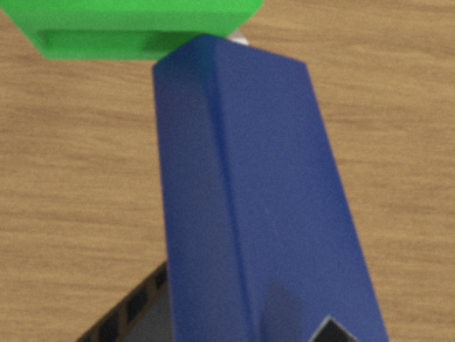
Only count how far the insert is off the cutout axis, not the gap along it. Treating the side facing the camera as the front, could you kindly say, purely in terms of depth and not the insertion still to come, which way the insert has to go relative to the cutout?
Toward the front

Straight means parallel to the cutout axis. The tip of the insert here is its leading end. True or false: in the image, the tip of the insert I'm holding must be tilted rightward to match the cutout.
True

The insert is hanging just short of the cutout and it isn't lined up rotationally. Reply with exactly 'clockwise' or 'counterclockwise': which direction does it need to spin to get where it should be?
counterclockwise

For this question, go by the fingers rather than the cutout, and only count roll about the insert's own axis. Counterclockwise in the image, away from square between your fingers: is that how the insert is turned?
No

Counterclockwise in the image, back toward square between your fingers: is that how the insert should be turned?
Yes

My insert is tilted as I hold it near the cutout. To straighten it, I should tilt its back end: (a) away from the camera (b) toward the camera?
a

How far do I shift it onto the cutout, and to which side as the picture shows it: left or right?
29.3 mm to the left

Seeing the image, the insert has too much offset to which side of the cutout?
The right

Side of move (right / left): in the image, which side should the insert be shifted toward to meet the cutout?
Left
